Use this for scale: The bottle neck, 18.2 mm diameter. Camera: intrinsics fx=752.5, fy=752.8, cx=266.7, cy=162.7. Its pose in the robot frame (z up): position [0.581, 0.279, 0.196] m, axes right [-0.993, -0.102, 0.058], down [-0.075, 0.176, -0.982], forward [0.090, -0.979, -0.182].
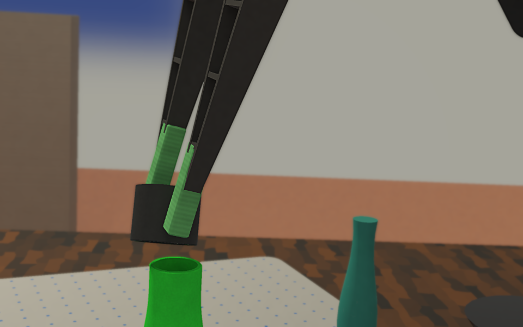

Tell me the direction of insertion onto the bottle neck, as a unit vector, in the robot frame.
[0.00, 0.00, -1.00]
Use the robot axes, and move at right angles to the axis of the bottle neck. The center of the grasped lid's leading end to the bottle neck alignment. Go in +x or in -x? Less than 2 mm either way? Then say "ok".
-x
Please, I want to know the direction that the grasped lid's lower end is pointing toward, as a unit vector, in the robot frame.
[-0.01, 0.32, -0.95]
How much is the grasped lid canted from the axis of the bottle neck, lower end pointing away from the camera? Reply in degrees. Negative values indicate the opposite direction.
-19
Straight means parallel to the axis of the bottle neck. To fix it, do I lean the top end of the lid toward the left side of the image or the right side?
Left side
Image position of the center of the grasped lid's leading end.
[163, 243]
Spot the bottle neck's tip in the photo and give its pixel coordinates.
[176, 264]
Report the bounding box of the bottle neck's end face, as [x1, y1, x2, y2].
[149, 256, 202, 273]
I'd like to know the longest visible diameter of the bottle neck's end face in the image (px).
53 px
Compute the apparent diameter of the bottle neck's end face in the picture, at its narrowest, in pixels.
17 px
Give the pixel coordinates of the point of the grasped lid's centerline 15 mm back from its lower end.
[167, 199]
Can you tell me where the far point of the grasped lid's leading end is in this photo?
[163, 244]
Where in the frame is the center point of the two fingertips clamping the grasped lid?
[162, 217]
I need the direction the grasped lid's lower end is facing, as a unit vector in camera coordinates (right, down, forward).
[-0.07, 0.99, -0.14]
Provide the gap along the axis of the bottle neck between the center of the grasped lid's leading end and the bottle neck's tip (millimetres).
7.9 mm
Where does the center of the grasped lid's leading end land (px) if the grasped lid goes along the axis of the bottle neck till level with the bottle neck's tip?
[162, 265]
